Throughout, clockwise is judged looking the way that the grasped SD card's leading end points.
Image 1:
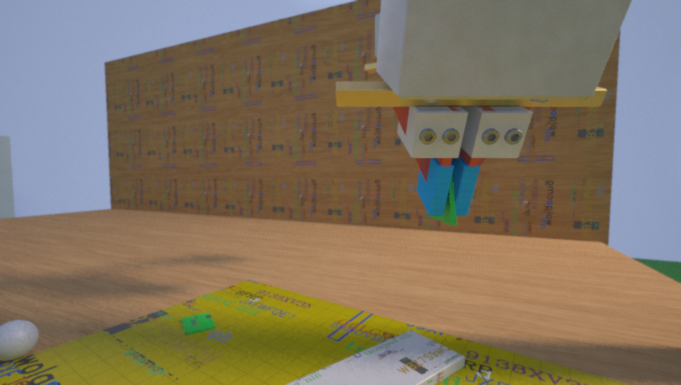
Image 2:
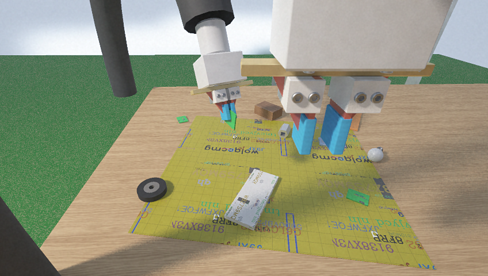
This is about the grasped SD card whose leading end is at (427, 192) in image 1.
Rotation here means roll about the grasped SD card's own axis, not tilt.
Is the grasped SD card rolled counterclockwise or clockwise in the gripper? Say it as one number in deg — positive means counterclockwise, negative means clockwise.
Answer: 6
